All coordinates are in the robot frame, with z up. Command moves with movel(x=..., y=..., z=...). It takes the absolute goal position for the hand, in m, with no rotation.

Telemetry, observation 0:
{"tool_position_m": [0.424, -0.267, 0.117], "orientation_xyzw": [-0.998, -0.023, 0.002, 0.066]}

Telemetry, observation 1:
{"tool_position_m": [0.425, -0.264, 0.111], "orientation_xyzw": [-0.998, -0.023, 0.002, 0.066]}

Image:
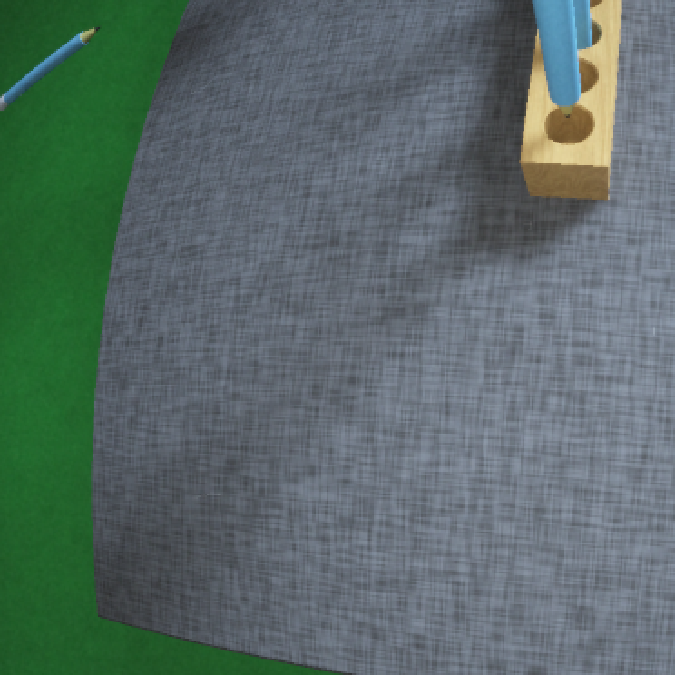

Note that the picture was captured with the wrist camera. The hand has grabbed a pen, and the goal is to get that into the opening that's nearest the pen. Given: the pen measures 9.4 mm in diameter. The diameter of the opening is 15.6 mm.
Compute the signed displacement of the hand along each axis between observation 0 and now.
[0.001, 0.003, -0.006]
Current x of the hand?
0.425 m
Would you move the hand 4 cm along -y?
movel(x=0.425, y=-0.304, z=0.111)
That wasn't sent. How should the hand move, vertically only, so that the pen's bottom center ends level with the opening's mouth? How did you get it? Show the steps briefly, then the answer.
Now at [0.425, -0.264, 0.111]
Move by [0.000, 0.000, -0.003]
x: 0.425 + 0.000 = 0.425
y: -0.264 + 0.000 = -0.264
z: 0.111 - 0.003 = 0.108
So: movel(x=0.425, y=-0.264, z=0.108)
